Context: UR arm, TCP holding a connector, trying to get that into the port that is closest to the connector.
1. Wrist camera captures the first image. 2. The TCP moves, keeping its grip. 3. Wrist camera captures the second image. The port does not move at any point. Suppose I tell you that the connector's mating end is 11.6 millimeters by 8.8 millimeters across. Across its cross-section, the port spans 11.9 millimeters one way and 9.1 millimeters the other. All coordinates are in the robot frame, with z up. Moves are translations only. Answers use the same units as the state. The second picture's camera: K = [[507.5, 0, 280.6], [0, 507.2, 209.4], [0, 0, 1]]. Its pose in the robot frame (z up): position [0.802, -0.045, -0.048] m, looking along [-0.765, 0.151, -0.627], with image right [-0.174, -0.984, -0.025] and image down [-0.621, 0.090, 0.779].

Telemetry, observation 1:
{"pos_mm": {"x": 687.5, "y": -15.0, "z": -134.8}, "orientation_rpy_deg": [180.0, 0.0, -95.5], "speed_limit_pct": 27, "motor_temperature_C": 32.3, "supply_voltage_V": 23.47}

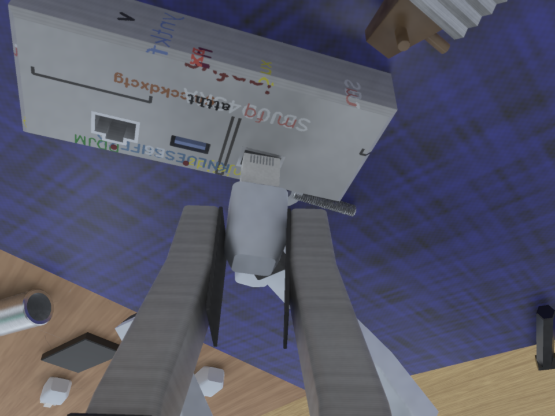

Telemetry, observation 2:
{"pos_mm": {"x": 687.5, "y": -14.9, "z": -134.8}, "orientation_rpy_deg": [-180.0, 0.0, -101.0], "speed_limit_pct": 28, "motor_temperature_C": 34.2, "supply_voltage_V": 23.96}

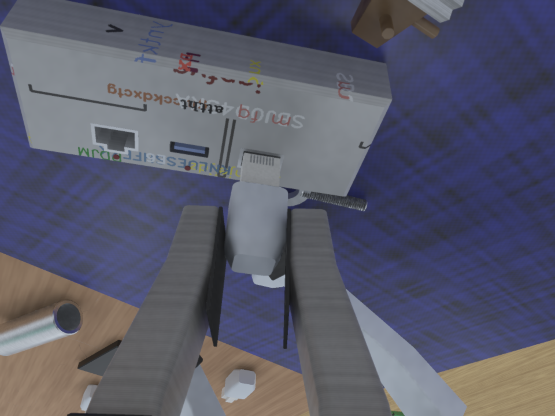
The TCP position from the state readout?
{"x": 687.5, "y": -14.9, "z": -134.8}
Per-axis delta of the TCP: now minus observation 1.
{"x": 0.0, "y": 0.1, "z": 0.0}
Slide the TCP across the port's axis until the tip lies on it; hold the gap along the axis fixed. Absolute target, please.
{"x": 687.6, "y": -14.9, "z": -134.8}
